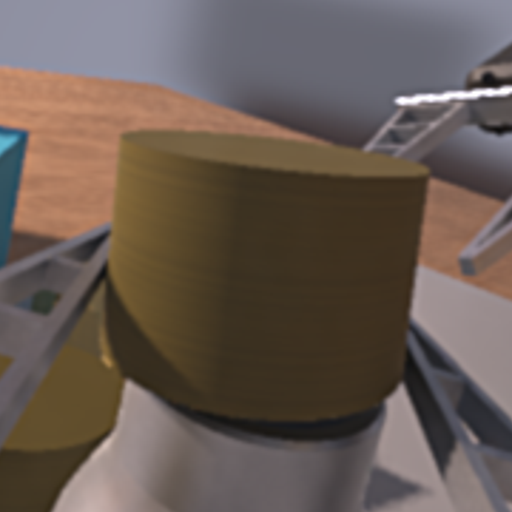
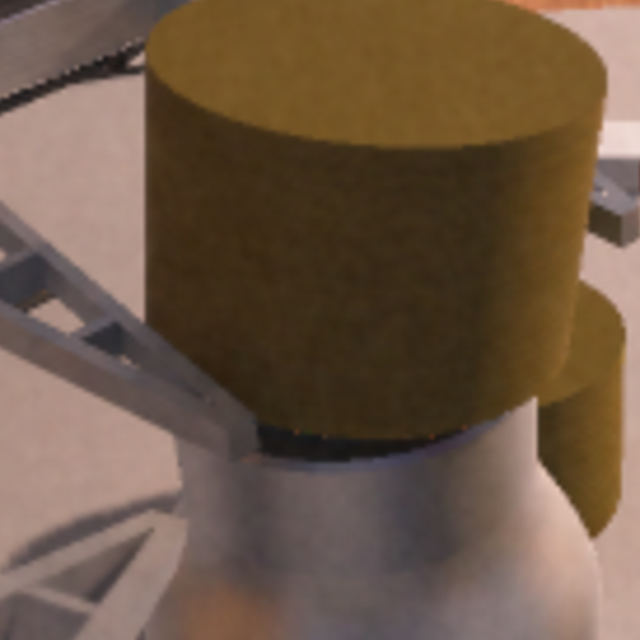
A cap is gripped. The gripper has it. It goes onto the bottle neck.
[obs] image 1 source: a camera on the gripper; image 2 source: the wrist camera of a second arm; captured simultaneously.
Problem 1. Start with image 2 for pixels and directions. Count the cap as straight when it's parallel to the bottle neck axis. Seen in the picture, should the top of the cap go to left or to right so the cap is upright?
left
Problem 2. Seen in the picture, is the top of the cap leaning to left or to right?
right
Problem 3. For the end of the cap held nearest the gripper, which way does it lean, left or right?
right
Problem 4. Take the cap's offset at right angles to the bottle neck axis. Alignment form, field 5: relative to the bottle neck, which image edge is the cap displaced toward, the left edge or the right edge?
Right edge
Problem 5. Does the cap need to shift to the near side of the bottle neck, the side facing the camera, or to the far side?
near
